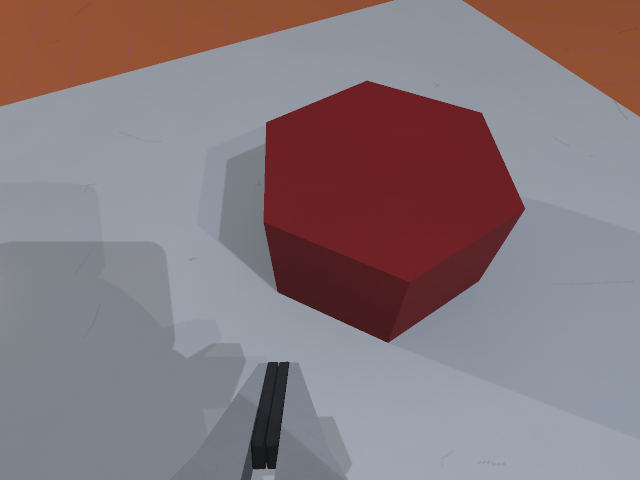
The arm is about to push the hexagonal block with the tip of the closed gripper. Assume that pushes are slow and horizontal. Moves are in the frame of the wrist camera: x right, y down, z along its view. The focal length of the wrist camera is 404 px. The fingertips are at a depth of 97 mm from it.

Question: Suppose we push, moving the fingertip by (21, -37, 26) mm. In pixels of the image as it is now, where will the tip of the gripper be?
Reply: (356, 223)

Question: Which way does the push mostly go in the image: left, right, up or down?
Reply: up

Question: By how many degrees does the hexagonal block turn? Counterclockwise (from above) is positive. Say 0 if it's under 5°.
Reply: 0

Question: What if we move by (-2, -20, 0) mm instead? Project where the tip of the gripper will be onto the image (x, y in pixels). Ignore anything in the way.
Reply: (269, 289)

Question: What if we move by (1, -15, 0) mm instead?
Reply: (282, 310)

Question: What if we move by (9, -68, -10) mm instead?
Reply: (316, 71)

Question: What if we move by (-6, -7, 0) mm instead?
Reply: (254, 344)

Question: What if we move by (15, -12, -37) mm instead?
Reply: (353, 372)

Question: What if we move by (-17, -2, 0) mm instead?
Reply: (207, 364)
